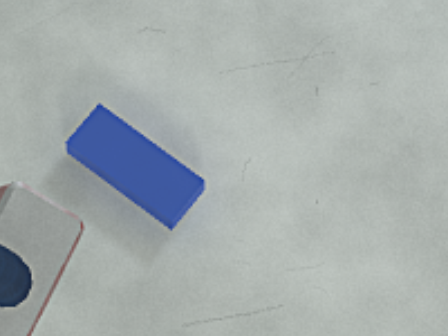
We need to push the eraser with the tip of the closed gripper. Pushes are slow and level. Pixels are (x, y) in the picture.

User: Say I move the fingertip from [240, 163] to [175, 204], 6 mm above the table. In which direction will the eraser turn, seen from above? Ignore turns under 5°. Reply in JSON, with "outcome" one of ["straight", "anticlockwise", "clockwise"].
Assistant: {"outcome": "clockwise"}
